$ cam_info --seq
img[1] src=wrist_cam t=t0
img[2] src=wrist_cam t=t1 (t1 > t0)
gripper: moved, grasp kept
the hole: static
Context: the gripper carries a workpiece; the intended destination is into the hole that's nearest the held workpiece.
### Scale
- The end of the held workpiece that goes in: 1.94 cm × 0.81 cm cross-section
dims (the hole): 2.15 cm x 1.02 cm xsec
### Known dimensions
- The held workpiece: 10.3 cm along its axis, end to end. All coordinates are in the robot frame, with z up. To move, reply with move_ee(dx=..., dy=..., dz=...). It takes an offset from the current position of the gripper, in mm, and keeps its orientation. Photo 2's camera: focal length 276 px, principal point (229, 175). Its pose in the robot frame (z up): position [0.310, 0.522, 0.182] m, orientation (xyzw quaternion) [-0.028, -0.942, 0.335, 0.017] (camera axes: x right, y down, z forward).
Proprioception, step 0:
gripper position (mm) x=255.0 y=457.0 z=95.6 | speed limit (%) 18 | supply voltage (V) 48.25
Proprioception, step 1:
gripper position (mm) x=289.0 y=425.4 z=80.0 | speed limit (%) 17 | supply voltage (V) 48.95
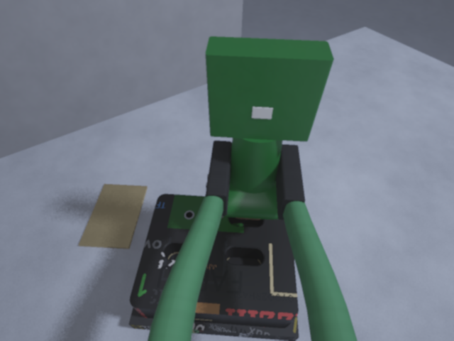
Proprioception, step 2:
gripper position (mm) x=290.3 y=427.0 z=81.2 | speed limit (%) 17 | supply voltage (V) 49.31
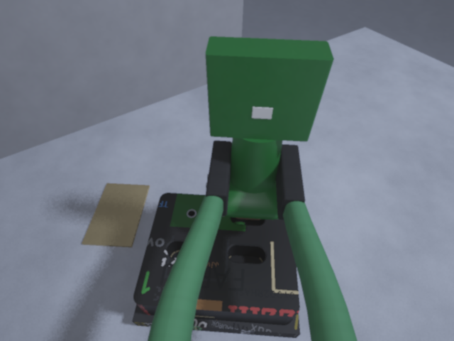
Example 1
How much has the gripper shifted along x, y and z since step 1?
x=1.3 y=1.6 z=1.2

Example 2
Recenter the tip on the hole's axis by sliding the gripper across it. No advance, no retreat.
move_ee(dx=0.1, dy=0.0, dz=0.0)
